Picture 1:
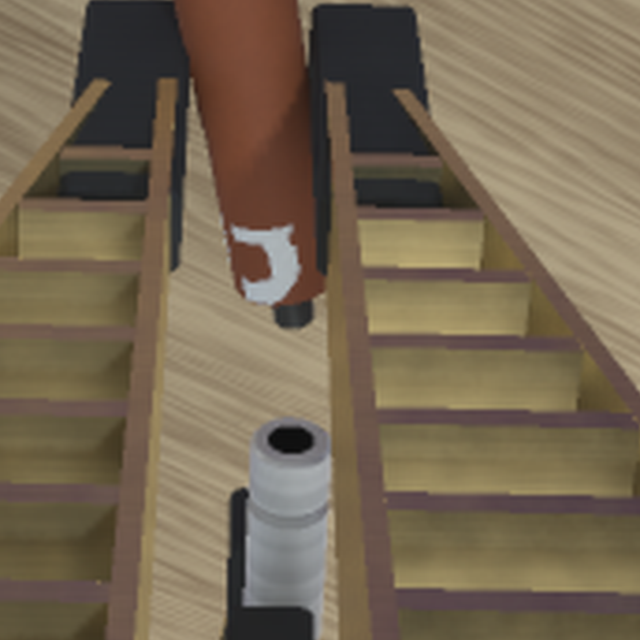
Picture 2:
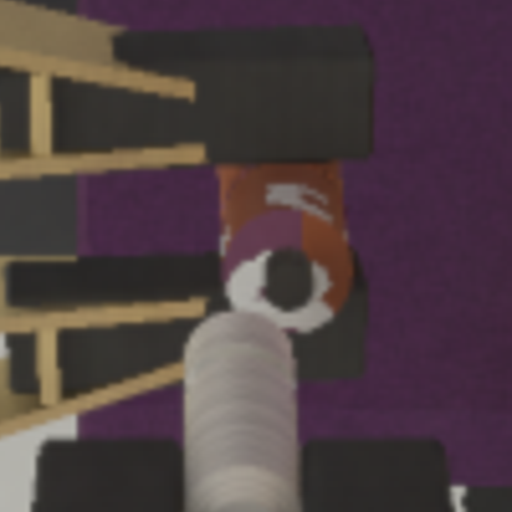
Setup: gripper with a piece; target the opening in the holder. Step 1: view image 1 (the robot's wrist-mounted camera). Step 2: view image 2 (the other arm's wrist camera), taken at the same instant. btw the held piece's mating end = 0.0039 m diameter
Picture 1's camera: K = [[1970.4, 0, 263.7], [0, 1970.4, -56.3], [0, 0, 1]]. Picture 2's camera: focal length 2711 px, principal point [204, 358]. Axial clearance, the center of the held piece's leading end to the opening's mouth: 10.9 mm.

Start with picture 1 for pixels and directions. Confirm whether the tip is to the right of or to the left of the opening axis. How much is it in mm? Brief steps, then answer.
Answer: Tip at [295, 318], opening at [291, 439]
Gap along the axis ≈ 10.9 mm
Pushed straight in, it lands at [290, 414]
Its miss has a component of 1.9 px to the left
Scale that way ≈ 10.49 px/mm
Offset = 1.9 / 10.49 = 0.2 mm
So: left, 0.2 mm
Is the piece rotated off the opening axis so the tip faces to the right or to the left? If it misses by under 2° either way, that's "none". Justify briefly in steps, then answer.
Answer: Tip at [295, 318]
30 mm back along its center line: [242, 33]
If it were straight, that would be at [308, 30]
The difference has a component of 65.9 px to the left
At about 11.32 px/mm, that's 65.9 / 11.32 = 5.8 mm
Its back end leans asin(5.8 / 30) = 11° that way, so its tip points to the right
So: right
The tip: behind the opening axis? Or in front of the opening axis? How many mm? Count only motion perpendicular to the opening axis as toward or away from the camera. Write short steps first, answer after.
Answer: Picture 1: tip at [295, 318], opening at [291, 439]
Picture 2: tip at [289, 287], opening at [238, 355]
Let g be the gap along the axis, d the offset away from picture 1's camera, and s the offset to the right in picture 1
s ≈ -0.2 mm
In picture 1 it looks 11.1 mm out along the axis: 0.8 g + 0.6 d = 11.1
In picture 2 it looks 3.9 mm across the axis (right is positive): 1.0 d - 0.02 s = 3.9
Solving: g = 11.0 mm, d = 3.9 mm
So: behind, 3.9 mm
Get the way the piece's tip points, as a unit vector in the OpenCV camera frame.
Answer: [0.16, 0.91, 0.38]
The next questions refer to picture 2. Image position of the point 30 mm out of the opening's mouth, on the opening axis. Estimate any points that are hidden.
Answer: [234, 183]
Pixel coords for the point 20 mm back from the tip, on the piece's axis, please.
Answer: [283, 223]
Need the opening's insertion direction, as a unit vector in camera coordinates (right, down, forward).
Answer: [0.00, 0.47, -0.88]
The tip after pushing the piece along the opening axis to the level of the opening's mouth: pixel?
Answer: [293, 355]
